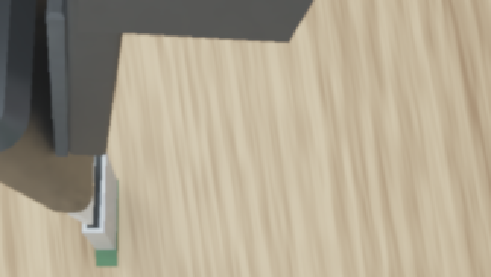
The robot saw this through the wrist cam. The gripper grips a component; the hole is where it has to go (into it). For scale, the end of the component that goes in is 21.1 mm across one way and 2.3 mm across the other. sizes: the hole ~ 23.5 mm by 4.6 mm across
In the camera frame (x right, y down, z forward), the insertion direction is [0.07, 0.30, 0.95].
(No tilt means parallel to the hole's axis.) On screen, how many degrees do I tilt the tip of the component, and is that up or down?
6°, down
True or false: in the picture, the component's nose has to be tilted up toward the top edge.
False
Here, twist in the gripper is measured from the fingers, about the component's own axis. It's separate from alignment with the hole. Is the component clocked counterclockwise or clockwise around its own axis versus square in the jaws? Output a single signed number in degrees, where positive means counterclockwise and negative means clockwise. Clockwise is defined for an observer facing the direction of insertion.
1
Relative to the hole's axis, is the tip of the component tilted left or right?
Left
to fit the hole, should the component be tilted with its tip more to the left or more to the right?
right
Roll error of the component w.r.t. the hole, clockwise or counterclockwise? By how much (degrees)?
Clockwise, 1°
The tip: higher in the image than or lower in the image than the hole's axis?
Lower
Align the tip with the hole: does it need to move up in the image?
Yes
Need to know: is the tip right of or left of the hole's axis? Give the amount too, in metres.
Right, 0.0005 m
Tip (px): x=91, y=189
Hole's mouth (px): x=94, y=191
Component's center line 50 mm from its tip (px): x=76, y=167
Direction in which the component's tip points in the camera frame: [0.04, 0.20, 0.98]
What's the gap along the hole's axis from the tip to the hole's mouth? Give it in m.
Unclear from nearly end-on: about 0.0000 to 0.0180 m. A side view would settle it.
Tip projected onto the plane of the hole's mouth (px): x=96, y=197
